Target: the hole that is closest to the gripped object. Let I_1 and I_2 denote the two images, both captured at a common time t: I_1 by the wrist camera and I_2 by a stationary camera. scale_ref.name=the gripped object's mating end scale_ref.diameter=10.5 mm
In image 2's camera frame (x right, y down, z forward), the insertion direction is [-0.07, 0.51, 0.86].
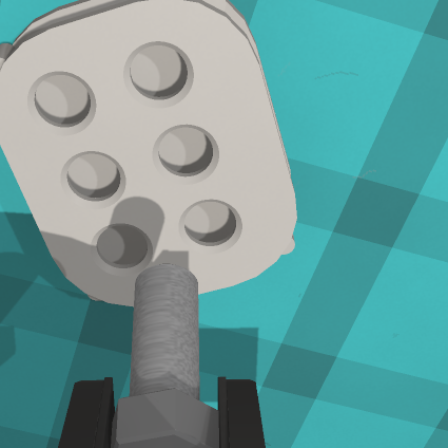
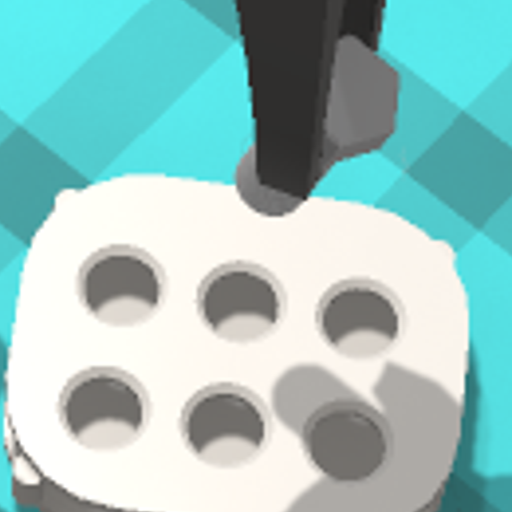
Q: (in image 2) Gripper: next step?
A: Tilt the gripped object's tail end 13° to the left and 3° away from the viewer, pivoting on its tip. Shift the gripped object 3.1 mm away from the viewer. Then guide it straight in.
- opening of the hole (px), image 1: (185, 155)
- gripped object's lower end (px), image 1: (166, 279)
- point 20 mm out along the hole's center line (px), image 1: (184, 203)
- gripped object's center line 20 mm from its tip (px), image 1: (164, 378)
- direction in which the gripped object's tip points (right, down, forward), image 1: [0.01, -0.72, 0.69]
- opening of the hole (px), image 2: (241, 302)
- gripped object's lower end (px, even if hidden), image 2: (267, 185)
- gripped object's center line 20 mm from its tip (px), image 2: (312, 131)
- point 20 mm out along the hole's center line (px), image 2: (253, 241)
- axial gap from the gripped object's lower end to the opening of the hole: 43.5 mm
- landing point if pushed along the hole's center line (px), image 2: (241, 320)
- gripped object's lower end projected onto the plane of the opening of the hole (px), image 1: (171, 160)
